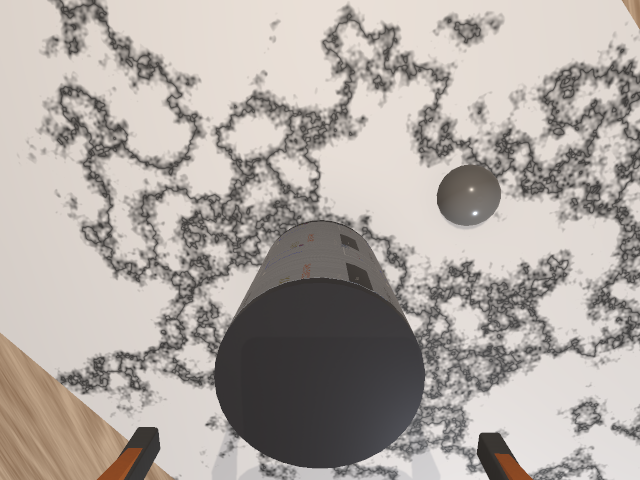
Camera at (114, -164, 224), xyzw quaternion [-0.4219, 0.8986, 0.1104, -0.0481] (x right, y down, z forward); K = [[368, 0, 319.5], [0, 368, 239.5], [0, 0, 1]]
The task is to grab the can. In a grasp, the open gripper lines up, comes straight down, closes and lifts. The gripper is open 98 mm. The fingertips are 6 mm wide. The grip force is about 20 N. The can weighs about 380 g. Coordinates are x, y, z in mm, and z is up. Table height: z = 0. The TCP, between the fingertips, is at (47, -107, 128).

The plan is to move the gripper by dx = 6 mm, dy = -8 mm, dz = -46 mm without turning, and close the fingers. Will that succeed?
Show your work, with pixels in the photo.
Open fingertips: (209, 335) and (440, 339)
Their height above the table: 82 mm
Way in: clear.
The fingers overlap it by 28 mm from their tips.
Width at the pads: 73 mm
Once gripped, the pads press on it head-on.
Weight: about 380 g
Center of mass: (320, 314), 2 mm horizontally from the middle of where it's gripped
The pads can hold that.
Answer: Yes

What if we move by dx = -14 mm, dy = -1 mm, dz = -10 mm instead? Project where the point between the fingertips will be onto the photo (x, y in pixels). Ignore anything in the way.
(348, 443)

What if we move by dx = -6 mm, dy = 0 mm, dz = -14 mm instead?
(330, 422)

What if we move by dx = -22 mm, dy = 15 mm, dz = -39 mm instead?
(326, 423)
